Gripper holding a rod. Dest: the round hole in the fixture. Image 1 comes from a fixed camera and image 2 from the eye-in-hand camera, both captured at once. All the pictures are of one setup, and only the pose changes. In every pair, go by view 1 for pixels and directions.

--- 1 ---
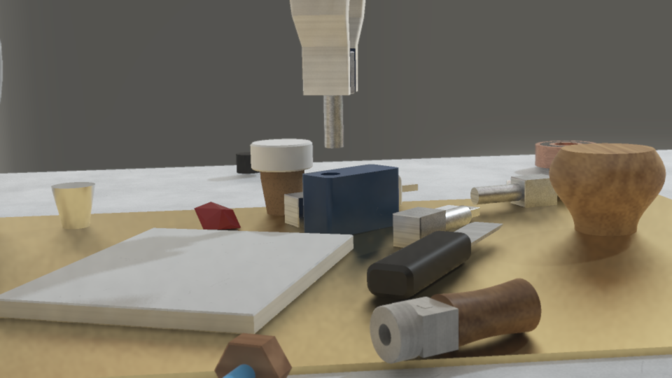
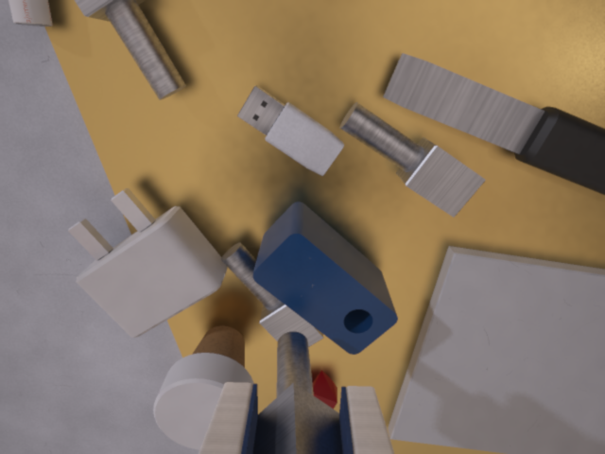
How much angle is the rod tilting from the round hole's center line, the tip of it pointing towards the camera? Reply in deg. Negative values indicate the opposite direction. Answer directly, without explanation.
-4
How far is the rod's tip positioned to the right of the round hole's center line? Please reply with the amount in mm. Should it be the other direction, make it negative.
2

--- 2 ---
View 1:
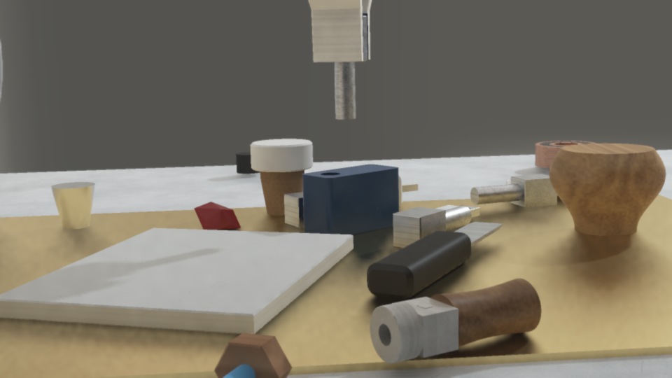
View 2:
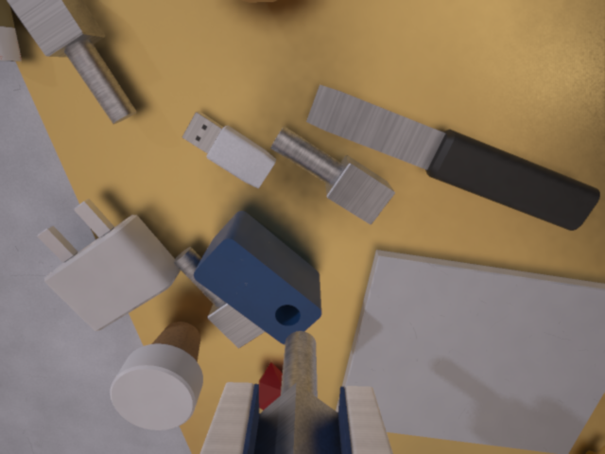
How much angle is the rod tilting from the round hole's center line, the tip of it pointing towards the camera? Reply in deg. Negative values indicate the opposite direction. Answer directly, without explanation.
0
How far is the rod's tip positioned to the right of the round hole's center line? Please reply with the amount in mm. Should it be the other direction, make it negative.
8
